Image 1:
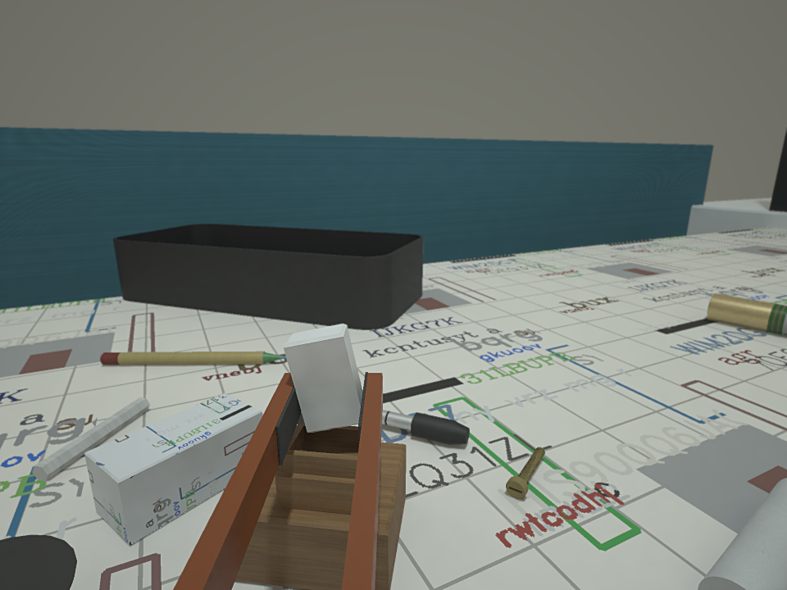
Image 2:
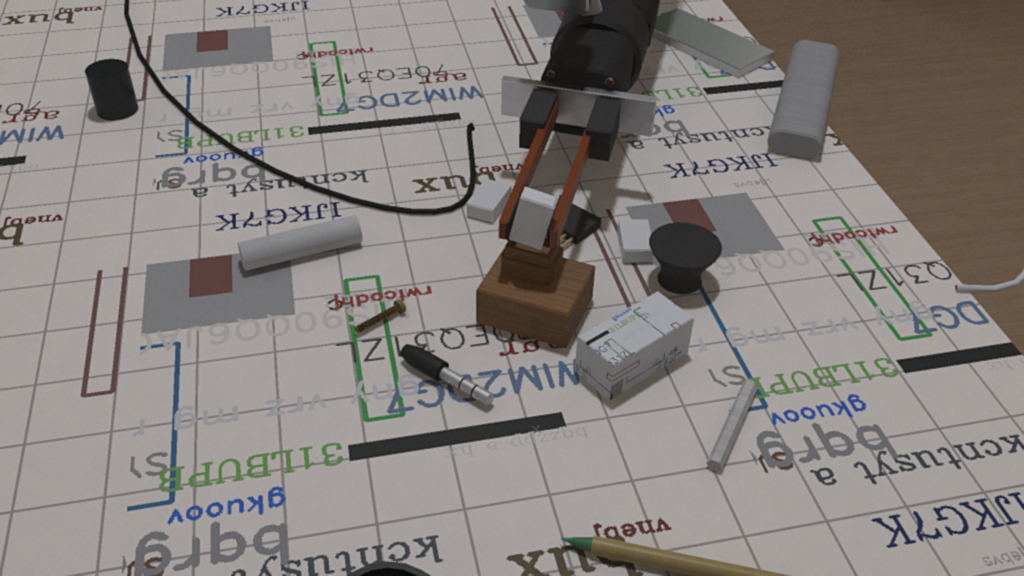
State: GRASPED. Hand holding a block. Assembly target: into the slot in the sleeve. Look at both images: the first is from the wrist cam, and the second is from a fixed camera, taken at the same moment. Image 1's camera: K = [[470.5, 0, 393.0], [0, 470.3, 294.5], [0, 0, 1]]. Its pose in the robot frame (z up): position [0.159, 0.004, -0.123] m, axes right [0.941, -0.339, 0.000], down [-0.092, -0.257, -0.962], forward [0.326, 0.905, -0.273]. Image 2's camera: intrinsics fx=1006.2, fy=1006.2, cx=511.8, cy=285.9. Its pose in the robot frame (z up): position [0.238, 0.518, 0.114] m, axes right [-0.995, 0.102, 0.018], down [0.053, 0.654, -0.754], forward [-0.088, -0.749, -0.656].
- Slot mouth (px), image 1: (329, 440)
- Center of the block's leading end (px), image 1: (338, 421)
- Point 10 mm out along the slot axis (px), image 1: (327, 409)
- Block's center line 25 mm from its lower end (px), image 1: (318, 344)
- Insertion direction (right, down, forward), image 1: [0.00, 0.96, 0.27]
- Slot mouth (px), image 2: (532, 242)
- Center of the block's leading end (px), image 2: (526, 239)
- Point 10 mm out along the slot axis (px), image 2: (533, 227)
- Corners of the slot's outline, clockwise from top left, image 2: (519, 231), (555, 240), (546, 255), (509, 245)
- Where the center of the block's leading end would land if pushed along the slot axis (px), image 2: (526, 246)
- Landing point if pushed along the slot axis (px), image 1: (338, 433)
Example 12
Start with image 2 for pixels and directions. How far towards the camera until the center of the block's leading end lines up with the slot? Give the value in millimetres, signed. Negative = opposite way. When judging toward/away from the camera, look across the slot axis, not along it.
-3.0
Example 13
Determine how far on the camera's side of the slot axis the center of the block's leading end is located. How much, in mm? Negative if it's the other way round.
3.0
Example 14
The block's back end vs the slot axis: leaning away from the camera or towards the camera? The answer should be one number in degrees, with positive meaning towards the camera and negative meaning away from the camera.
3
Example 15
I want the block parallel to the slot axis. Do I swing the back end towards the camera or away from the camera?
Away
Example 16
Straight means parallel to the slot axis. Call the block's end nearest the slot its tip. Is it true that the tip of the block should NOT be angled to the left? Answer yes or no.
yes
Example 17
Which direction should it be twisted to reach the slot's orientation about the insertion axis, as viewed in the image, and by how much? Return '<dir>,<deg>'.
clockwise,8
